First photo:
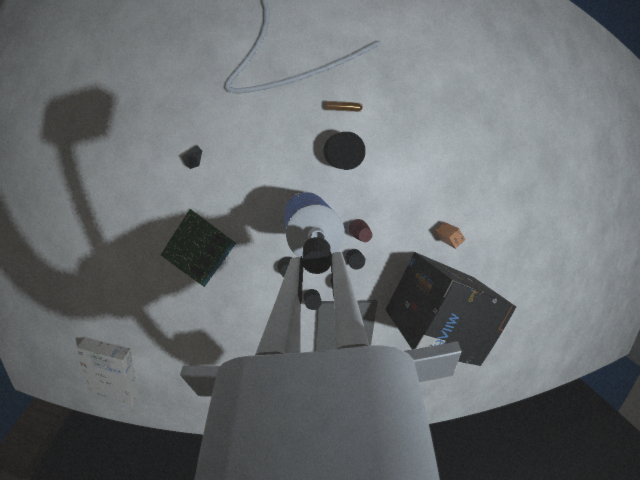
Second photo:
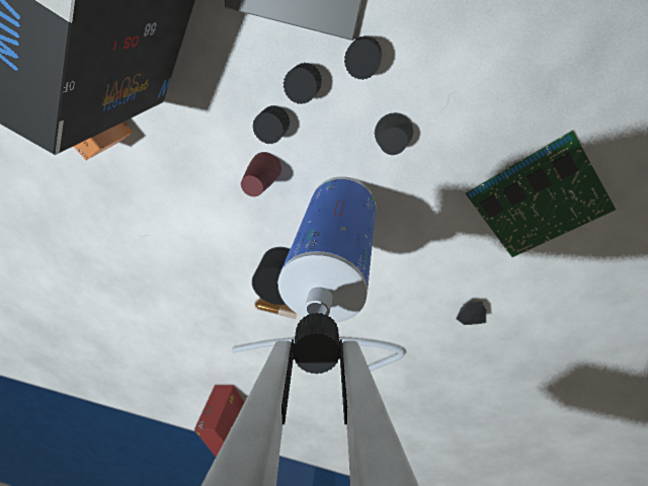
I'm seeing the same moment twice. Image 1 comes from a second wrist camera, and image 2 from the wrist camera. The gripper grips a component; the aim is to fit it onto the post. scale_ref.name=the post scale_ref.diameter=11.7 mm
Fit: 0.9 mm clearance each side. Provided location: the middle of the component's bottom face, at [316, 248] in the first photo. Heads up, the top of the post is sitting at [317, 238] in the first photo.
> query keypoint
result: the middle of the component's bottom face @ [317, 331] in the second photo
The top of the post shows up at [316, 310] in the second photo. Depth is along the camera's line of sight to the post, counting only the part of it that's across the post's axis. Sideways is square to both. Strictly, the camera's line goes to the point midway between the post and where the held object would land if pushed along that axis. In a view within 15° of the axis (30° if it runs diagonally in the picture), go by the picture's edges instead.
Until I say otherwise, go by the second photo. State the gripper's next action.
Swing the component's rear end 6° left and 19° away from the camera, pivoting on its leading end. Move the component 2.3 mm left and 2.8 mm away from the camera. Then guide it straight on.
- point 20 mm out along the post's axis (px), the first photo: [321, 246]
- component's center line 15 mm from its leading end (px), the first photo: [316, 262]
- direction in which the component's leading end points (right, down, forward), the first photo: [0.00, -0.56, 0.83]
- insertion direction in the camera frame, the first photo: [-0.12, -0.26, 0.96]
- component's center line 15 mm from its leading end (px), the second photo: [316, 353]
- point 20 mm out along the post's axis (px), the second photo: [307, 346]
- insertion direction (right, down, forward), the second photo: [0.17, -0.57, 0.81]
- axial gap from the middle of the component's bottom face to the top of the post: 14.1 mm
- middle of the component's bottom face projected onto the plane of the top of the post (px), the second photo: [322, 307]
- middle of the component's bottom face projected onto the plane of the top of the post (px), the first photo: [314, 242]

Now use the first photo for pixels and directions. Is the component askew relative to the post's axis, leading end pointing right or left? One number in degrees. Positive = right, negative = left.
13

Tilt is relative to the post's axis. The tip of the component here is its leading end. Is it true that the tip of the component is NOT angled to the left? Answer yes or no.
yes
